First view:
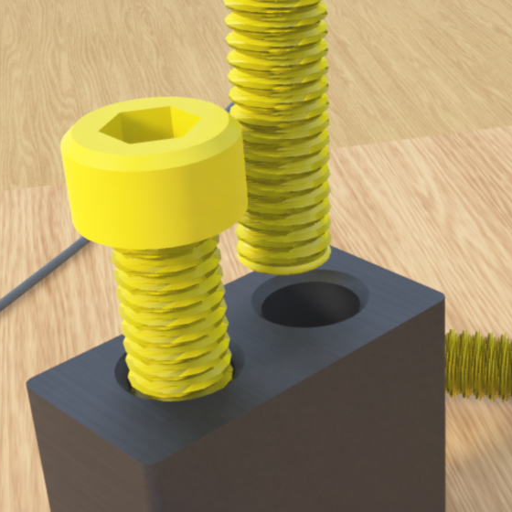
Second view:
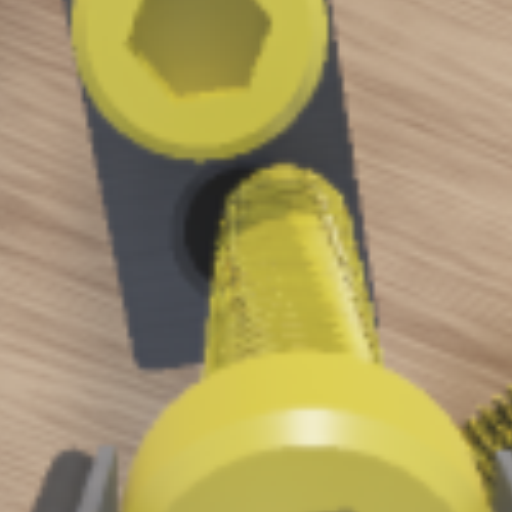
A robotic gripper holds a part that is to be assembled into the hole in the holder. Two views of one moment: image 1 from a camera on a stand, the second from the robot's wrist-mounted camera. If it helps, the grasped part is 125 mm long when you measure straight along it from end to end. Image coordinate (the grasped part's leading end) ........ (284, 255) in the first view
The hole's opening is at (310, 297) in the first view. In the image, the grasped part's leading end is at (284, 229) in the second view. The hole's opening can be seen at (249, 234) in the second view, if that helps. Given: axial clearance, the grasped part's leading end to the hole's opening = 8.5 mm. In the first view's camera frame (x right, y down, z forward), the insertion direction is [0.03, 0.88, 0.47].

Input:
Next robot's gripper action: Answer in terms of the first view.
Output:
Swing the part's tail end 2° left, pivoting on its tip. Move the part 4.8 mm right and 3.2 mm towards the camera. Then guide it straight in.
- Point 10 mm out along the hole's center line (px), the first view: (307, 254)
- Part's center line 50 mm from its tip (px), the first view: (276, 17)
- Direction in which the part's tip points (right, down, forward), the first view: [0.00, 0.89, 0.45]
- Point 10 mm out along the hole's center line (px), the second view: (249, 247)
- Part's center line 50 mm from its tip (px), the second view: (290, 325)
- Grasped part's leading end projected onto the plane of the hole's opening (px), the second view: (283, 219)
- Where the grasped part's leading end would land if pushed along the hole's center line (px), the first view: (286, 291)
